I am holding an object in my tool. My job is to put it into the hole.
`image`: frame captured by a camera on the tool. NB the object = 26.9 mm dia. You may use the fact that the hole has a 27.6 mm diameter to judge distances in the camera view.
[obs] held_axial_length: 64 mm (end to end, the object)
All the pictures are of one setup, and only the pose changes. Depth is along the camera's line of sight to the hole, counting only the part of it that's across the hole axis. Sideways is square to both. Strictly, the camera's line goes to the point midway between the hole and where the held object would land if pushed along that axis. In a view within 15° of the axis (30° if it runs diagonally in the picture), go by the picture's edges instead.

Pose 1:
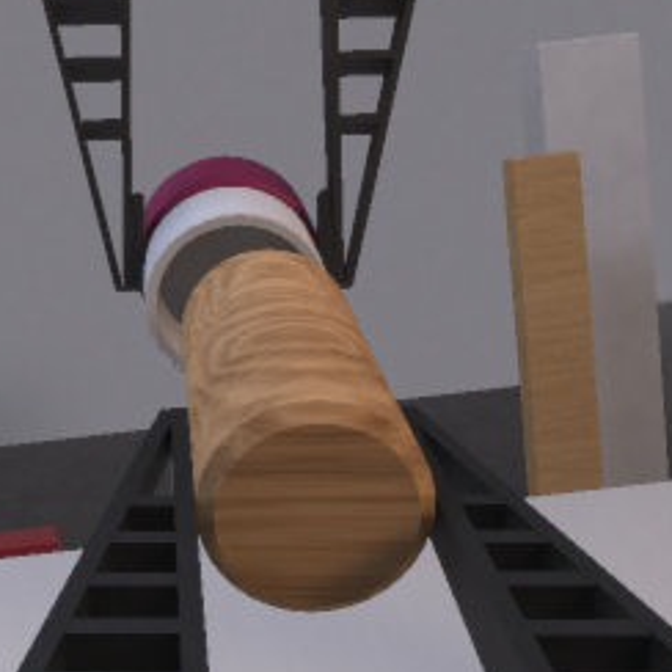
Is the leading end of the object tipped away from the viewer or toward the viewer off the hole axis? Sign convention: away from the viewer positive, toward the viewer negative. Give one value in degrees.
0
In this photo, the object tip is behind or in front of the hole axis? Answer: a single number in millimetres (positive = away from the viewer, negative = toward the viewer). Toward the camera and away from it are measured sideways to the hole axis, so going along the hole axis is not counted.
+1.0
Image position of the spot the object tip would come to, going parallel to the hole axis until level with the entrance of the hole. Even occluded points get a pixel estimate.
[258, 303]

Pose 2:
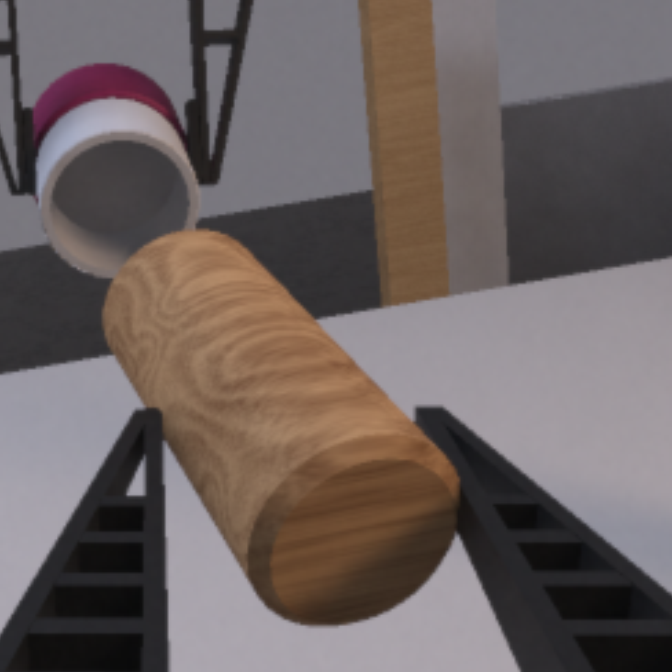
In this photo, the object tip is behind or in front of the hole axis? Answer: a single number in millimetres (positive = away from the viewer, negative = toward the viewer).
-2.0
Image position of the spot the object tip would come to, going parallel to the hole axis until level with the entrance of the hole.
[146, 190]

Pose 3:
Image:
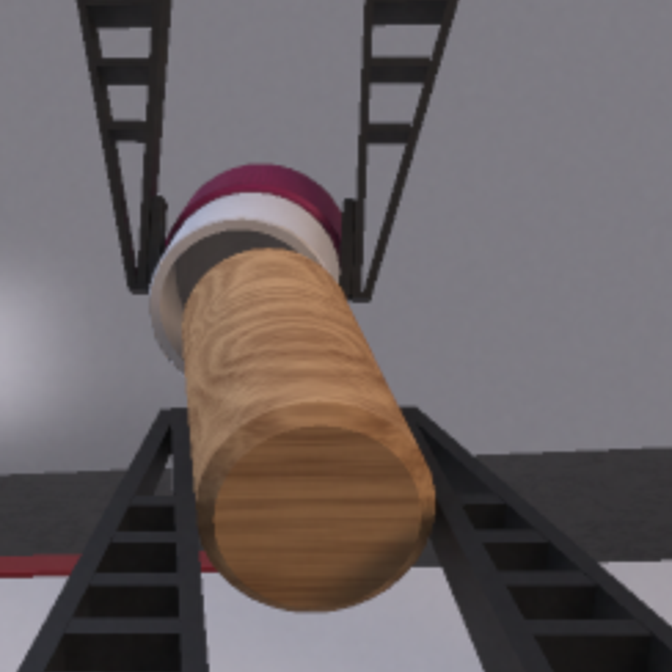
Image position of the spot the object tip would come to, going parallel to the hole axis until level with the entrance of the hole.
[268, 312]

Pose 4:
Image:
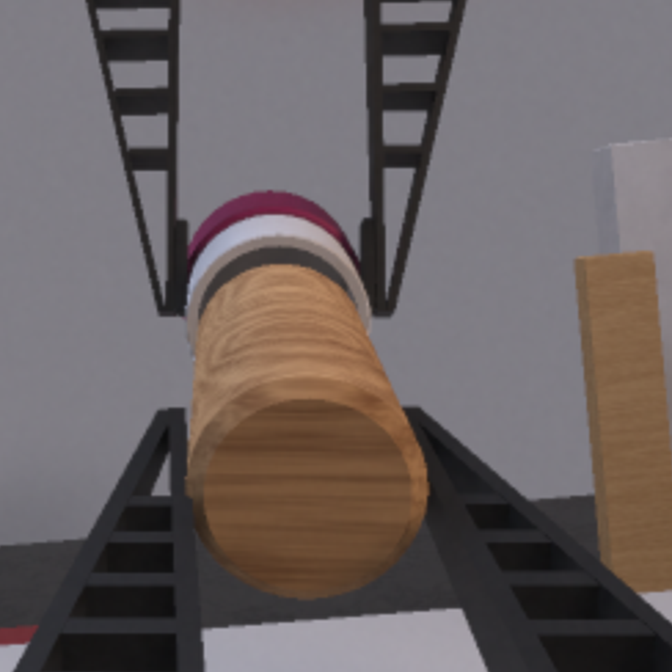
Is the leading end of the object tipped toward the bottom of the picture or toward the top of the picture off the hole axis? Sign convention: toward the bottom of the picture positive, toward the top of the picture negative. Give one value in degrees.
0
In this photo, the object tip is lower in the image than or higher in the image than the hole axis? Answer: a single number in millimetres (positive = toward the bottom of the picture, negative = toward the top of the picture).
-0.1
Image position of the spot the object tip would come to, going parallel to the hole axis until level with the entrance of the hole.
[275, 323]

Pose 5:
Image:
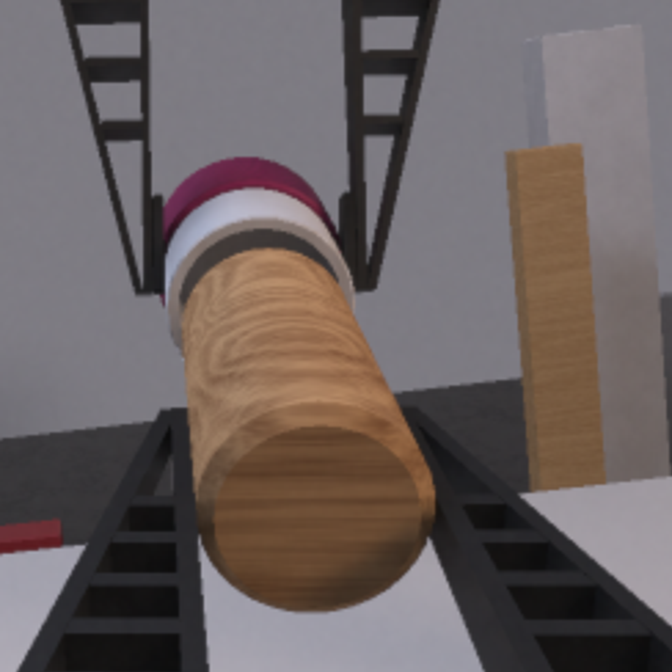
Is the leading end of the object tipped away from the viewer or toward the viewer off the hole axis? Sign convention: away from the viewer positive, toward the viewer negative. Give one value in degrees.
0
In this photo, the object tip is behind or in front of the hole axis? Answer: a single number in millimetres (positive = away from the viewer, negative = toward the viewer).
0.0
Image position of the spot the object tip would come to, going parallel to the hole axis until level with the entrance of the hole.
[260, 307]

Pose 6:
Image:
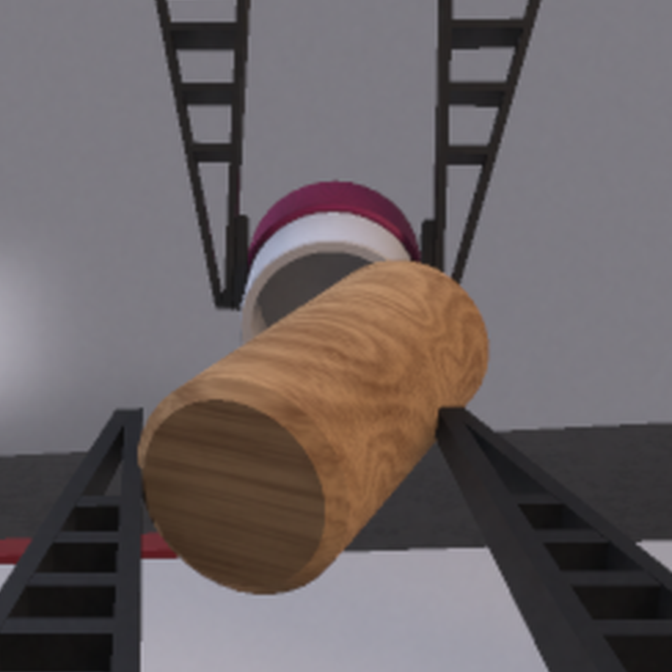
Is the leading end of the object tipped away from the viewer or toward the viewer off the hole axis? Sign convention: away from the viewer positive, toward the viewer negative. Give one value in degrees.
+3
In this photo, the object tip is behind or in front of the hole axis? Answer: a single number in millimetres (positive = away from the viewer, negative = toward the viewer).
-3.7
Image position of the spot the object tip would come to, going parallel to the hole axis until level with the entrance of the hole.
[400, 304]

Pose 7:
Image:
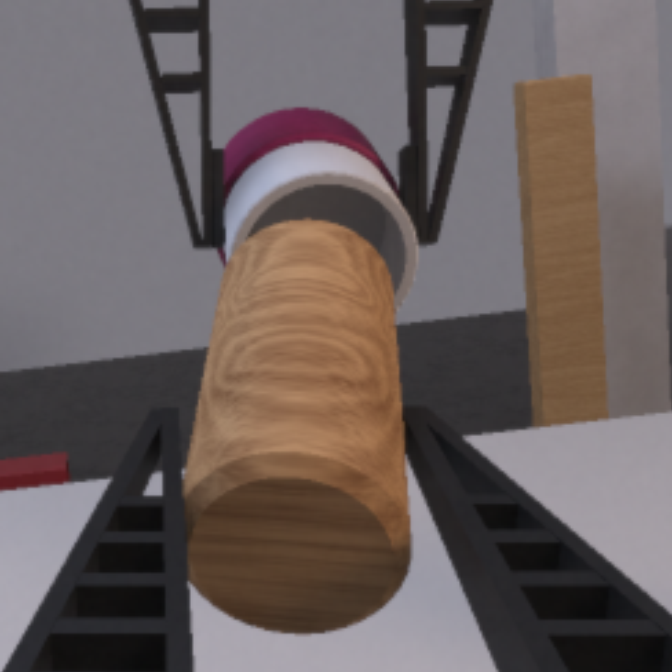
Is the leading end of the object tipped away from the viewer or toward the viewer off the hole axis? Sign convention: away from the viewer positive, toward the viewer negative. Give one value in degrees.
-4
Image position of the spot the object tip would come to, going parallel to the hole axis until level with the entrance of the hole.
[296, 263]

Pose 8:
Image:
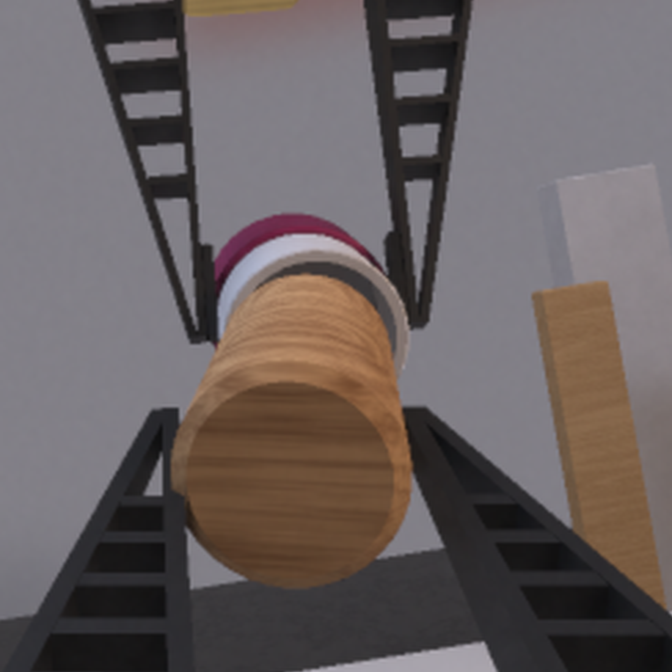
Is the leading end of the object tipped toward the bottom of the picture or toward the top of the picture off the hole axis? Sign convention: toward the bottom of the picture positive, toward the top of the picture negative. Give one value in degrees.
0
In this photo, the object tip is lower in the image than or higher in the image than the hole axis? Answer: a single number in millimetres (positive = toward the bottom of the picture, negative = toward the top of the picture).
0.0
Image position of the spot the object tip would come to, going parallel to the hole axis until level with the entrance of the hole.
[298, 340]
